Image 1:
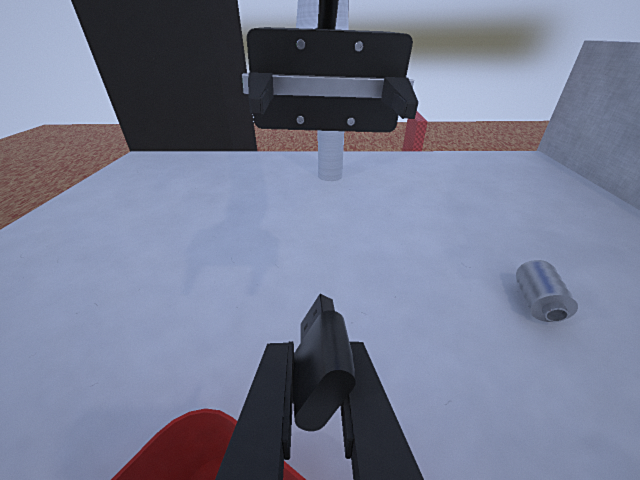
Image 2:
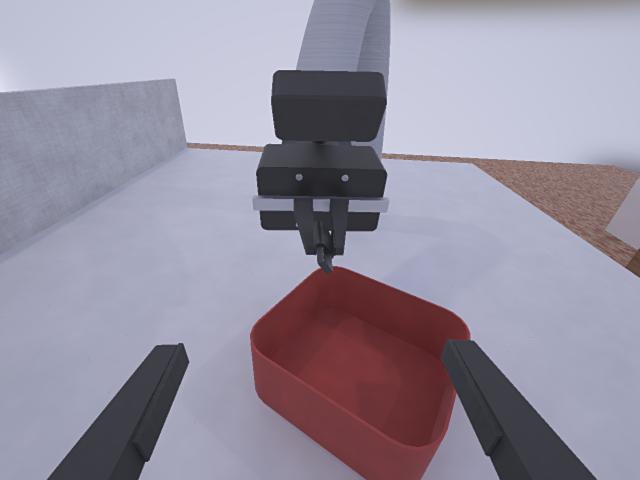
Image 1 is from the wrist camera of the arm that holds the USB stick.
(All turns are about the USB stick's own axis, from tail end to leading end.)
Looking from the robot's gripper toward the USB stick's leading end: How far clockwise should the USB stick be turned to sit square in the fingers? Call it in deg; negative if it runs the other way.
-30

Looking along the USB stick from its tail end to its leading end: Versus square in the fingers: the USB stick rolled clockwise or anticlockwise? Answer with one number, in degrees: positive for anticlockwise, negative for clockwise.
-30

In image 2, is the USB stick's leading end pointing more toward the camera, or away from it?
Toward

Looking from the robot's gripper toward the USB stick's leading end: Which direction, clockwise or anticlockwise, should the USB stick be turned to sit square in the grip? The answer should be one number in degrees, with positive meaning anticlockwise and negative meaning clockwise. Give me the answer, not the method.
30
